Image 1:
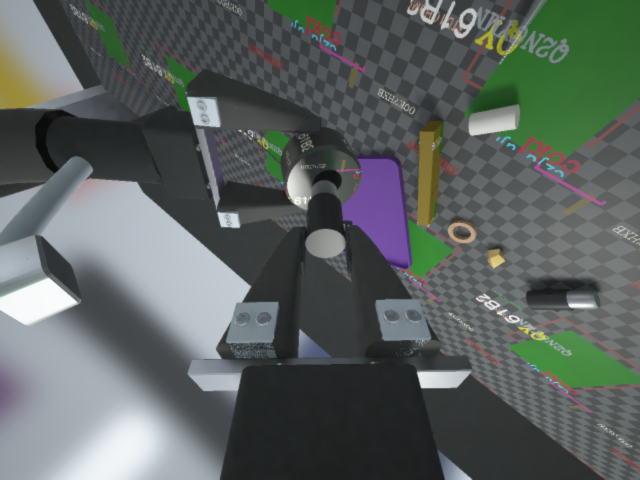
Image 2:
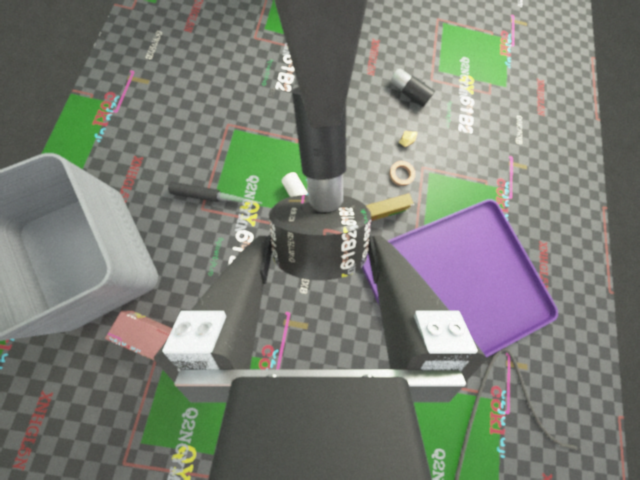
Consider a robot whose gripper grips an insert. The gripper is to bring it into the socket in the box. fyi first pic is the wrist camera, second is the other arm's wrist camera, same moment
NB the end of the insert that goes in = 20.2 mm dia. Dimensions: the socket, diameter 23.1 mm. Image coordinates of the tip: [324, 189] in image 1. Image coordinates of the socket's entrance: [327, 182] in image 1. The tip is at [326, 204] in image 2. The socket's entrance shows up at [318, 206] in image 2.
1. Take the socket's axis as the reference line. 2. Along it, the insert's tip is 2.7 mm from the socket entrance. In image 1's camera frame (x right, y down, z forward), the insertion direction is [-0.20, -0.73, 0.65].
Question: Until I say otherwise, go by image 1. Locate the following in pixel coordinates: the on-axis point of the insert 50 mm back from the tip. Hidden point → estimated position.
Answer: [325, 231]

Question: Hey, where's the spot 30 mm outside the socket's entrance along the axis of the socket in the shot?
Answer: [336, 207]

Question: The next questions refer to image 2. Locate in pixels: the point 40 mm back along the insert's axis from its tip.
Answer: [322, 137]

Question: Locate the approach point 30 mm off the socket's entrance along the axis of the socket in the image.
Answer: [318, 156]

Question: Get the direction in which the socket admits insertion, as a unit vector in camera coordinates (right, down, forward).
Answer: [0.00, 0.88, 0.48]

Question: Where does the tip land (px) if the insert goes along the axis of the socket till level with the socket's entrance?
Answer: [326, 208]

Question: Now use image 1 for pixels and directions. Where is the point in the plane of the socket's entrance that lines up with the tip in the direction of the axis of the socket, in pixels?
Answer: [323, 187]

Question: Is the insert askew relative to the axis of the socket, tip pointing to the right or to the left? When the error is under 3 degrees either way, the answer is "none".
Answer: right

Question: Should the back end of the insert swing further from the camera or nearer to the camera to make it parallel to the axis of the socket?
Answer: further

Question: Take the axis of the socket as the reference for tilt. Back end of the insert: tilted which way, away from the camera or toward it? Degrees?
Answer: Toward the camera, 8.5°

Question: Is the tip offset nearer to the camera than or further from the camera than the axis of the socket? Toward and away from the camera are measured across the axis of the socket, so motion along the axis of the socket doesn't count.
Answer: further

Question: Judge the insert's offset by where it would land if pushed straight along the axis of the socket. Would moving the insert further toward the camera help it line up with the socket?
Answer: Yes

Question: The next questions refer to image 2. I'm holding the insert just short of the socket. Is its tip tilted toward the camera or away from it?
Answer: Away from the camera.

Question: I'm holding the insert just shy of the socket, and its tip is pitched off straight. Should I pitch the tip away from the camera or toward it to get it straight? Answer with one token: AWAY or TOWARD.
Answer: TOWARD

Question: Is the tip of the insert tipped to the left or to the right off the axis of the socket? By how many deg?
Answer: right, 4.0 degrees

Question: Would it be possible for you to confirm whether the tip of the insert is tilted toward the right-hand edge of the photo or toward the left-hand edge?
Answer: It is tilted toward the right-hand edge.
